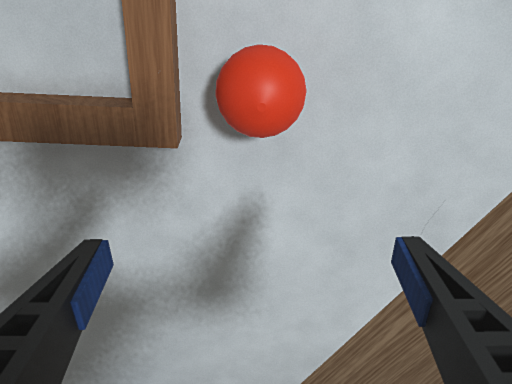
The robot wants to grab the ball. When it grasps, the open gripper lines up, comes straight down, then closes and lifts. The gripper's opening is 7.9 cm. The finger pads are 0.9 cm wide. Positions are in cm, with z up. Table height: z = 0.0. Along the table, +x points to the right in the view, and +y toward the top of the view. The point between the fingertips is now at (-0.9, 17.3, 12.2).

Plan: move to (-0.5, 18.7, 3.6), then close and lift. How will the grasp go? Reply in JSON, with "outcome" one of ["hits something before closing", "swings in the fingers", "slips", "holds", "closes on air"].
{"outcome": "slips"}
